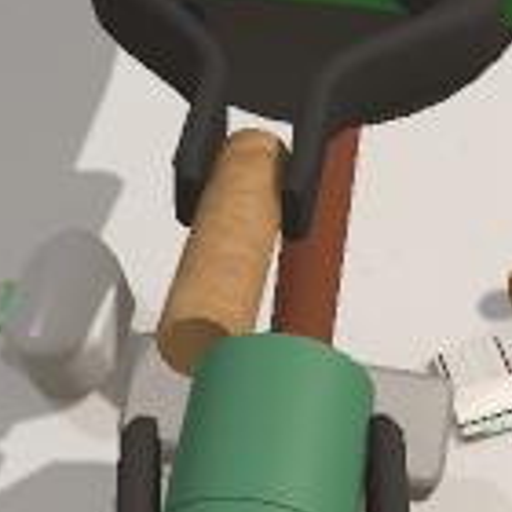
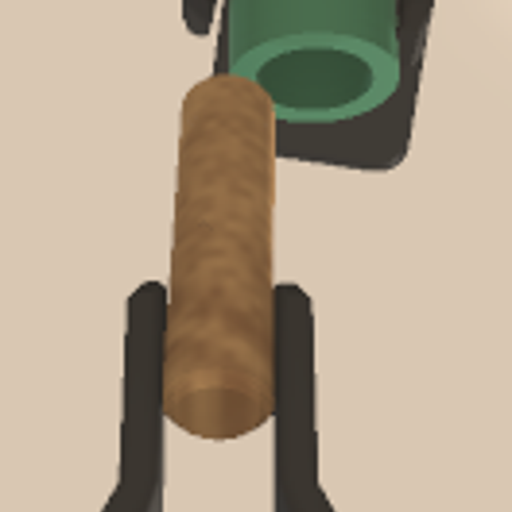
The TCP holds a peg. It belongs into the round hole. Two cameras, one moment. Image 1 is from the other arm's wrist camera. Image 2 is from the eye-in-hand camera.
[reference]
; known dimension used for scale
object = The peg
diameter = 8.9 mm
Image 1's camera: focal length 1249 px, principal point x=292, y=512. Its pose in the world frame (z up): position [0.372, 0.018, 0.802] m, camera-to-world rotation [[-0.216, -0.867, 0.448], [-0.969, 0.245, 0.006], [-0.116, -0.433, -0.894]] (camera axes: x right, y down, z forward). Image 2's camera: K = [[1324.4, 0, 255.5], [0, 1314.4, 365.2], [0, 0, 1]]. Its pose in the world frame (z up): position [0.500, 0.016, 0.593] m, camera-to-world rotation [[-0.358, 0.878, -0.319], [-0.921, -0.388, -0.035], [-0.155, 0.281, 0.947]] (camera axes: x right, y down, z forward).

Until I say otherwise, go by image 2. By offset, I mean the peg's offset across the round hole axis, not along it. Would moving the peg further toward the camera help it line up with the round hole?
No
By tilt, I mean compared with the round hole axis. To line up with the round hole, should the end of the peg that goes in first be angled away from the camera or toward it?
toward
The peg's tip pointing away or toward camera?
away
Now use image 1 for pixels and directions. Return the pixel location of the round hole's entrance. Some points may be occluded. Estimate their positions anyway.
x=284, y=386
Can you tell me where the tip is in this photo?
x=200, y=348
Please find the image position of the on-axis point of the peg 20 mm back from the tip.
x=232, y=238
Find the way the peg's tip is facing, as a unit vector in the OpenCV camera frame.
[-0.11, 0.67, -0.74]
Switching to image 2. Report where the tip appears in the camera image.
x=228, y=105
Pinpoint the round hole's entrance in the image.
x=314, y=80
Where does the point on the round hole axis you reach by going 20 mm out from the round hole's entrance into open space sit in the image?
x=317, y=267
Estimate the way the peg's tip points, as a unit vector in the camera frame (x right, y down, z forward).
[0.01, -0.77, 0.63]
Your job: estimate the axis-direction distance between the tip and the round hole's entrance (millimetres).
3.3
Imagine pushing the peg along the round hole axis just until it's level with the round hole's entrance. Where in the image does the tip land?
x=228, y=75
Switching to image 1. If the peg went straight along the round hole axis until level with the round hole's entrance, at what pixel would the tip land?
x=193, y=378
